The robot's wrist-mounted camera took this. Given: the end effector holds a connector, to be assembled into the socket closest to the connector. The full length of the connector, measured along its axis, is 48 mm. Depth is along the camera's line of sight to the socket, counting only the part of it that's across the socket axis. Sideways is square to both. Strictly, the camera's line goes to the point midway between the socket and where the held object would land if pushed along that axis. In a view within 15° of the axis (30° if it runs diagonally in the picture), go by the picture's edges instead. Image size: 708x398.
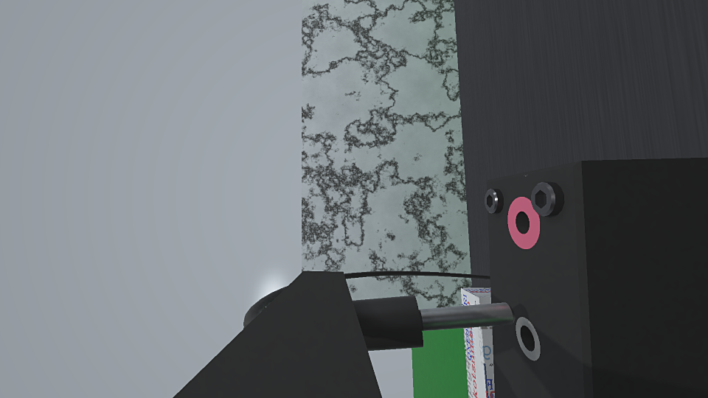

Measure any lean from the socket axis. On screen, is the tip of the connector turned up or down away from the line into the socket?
up
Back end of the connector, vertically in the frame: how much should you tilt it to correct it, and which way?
3°, up
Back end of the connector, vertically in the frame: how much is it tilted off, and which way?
3°, down
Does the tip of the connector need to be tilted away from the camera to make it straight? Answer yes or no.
yes
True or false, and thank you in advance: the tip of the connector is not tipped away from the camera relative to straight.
True
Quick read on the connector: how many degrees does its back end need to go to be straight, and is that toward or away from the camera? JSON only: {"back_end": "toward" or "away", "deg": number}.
{"back_end": "toward", "deg": 5}
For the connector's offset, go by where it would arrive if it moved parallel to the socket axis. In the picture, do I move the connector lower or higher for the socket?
Move it lower in the picture.
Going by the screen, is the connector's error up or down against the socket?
The error is up on the screen.
